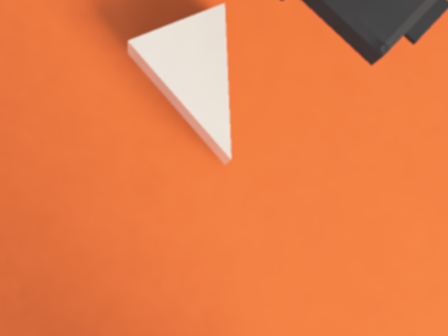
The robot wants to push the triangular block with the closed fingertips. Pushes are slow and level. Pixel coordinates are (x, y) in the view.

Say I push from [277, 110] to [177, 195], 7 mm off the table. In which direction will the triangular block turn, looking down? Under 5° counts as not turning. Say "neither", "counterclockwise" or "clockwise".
clockwise
